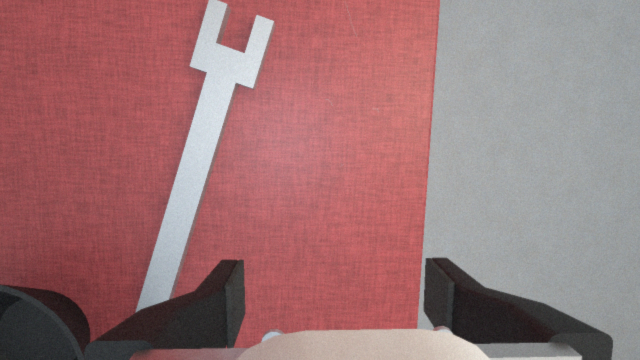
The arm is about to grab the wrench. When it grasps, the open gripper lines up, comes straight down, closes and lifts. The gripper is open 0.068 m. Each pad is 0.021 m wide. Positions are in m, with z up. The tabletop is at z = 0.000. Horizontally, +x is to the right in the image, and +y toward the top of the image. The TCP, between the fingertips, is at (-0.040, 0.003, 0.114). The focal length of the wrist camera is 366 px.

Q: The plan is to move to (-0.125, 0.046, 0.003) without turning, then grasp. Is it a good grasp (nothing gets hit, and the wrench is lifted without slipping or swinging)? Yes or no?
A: Yes

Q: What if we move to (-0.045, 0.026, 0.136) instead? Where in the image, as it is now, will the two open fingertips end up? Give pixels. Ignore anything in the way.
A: (211, 245) and (430, 243)

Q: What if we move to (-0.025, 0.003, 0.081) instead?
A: (287, 256) and (431, 254)

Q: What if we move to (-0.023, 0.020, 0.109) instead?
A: (288, 238) and (462, 236)
